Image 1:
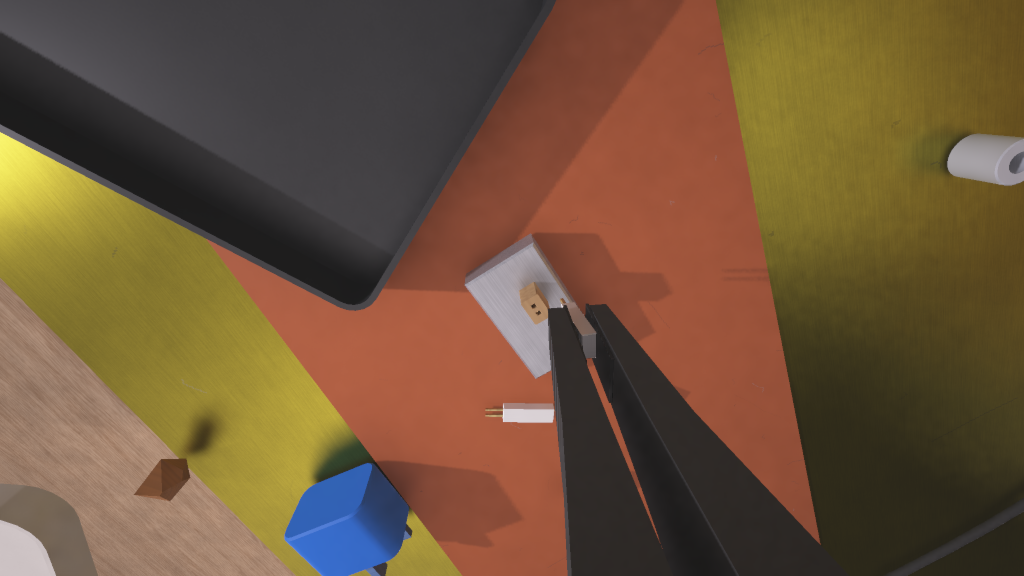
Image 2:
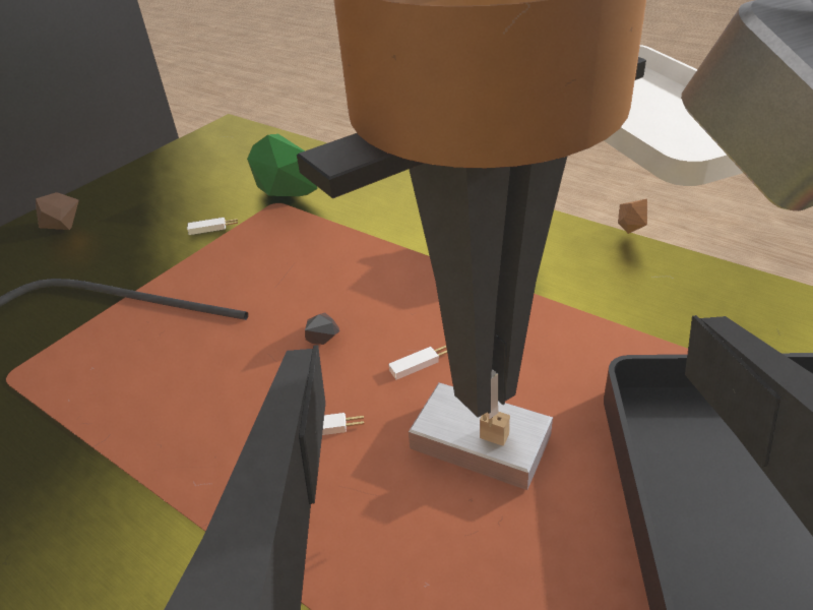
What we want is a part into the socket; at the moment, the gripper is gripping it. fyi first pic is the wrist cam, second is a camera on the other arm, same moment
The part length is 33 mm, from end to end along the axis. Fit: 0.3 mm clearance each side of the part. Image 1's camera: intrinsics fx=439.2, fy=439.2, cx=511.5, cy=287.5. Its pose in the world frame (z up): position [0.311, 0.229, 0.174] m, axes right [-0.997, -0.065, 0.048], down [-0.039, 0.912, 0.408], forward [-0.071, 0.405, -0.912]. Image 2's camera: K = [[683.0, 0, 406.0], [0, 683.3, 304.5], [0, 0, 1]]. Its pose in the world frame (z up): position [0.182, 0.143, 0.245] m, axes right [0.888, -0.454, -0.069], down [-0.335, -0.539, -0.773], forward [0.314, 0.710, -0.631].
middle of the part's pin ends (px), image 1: (561, 304)

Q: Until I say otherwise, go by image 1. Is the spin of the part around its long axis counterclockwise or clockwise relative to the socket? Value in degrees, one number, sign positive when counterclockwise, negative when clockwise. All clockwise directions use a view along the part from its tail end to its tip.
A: -29

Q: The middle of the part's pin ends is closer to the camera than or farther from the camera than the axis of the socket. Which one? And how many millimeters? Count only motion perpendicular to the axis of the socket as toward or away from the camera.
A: 3.6 mm closer

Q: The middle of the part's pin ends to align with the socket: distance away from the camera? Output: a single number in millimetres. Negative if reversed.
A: 3.6
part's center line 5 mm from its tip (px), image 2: (487, 415)
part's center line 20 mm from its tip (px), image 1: (576, 327)
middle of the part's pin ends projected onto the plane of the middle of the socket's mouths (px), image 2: (487, 435)
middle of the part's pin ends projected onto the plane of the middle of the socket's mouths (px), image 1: (558, 295)

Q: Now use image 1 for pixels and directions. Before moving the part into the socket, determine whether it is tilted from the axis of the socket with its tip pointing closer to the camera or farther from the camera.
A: farther

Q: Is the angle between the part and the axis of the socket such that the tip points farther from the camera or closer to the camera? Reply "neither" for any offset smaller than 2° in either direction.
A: farther
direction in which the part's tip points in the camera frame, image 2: [0.10, 0.70, 0.71]
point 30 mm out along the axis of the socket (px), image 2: (495, 365)
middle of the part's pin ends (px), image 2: (487, 422)

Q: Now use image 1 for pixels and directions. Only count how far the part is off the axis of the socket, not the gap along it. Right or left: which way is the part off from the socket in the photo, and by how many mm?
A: Right, 9.5 mm

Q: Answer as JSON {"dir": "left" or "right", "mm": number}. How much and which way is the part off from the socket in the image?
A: {"dir": "right", "mm": 9.5}
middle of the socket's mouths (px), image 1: (536, 309)
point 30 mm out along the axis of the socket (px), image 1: (545, 352)
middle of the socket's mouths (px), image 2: (494, 417)
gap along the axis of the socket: 7.8 mm
